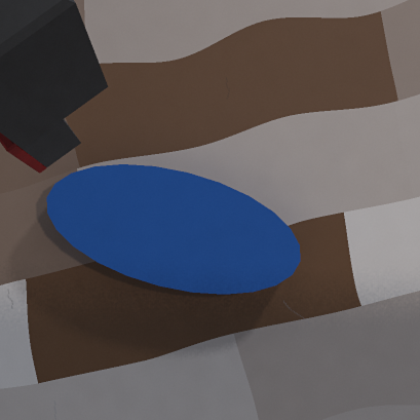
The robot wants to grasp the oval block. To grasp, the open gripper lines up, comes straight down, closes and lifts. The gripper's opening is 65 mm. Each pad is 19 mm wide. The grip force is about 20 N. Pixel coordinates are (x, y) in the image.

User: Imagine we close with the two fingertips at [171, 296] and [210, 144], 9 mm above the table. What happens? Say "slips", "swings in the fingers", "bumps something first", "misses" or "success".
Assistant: success
